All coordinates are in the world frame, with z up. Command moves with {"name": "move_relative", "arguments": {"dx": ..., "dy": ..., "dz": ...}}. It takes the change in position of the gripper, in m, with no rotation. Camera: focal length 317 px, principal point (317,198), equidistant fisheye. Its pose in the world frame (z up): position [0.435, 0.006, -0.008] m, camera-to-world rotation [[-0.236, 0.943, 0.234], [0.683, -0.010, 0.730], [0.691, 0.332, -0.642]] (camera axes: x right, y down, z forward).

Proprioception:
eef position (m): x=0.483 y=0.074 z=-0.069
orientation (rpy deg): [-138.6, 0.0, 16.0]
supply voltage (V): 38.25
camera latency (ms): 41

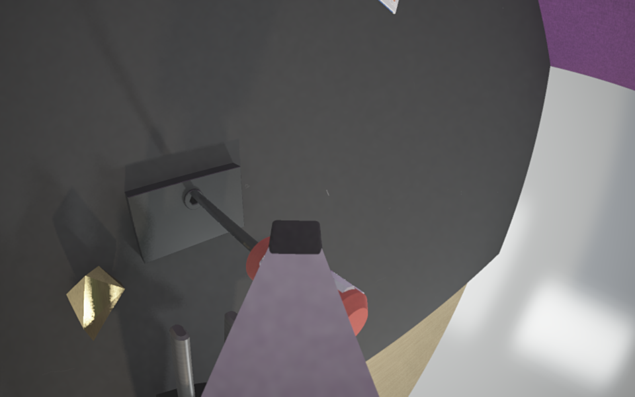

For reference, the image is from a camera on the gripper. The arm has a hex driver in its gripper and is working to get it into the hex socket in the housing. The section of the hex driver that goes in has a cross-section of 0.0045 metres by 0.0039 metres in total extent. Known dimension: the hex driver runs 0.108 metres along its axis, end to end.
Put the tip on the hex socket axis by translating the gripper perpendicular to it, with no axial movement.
{"name": "move_relative", "arguments": {"dx": 0.004, "dy": 0.001, "dz": 0.000}}
